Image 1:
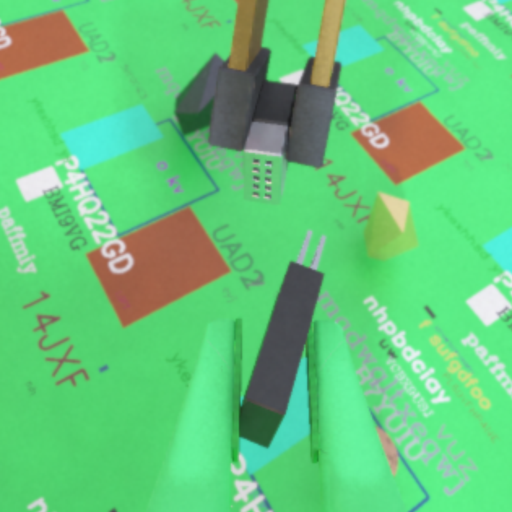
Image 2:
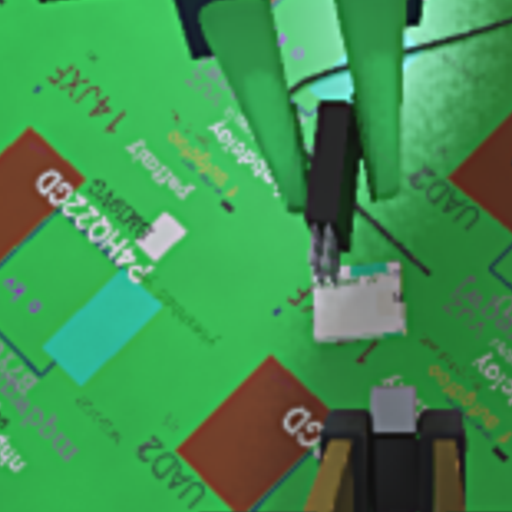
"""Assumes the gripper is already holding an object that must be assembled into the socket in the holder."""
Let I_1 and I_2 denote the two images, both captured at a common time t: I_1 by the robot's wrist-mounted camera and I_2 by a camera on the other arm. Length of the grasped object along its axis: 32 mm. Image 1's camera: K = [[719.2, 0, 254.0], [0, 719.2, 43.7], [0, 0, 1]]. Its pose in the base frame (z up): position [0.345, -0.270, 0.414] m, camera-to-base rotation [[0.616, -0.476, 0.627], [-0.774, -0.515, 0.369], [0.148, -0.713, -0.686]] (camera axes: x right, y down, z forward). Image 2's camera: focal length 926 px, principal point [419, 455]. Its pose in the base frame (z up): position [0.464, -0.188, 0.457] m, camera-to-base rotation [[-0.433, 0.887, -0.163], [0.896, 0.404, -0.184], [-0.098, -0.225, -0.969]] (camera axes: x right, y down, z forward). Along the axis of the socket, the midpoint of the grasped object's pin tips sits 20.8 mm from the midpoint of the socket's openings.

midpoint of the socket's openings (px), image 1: [262, 179]
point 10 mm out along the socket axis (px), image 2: [390, 342]

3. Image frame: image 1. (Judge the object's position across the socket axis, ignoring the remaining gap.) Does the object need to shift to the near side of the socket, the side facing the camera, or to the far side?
far

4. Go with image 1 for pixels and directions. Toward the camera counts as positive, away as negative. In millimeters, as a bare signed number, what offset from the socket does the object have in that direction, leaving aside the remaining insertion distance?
7.7
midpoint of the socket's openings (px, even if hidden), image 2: [392, 393]
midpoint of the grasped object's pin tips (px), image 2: [323, 276]

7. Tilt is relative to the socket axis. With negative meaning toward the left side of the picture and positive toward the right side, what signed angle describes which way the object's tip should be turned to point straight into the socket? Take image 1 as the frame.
-7°

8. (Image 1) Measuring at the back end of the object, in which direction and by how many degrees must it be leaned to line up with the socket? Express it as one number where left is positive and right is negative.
-7°
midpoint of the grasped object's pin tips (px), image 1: [310, 250]
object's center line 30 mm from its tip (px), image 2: [340, 128]
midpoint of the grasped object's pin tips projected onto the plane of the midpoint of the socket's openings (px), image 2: [324, 387]
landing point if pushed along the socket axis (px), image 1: [323, 166]

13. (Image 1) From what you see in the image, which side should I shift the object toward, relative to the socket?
The left

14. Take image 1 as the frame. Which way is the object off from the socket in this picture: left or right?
right

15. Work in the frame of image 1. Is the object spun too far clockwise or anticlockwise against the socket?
clockwise
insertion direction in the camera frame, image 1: [0.18, -0.59, 0.78]
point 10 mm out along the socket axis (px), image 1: [253, 216]

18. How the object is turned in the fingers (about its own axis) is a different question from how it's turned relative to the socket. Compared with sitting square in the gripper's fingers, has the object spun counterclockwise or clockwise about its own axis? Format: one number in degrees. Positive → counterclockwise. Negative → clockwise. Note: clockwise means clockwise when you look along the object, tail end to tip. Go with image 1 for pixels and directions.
-10

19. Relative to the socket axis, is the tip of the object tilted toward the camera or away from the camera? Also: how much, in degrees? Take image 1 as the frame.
toward, 3°
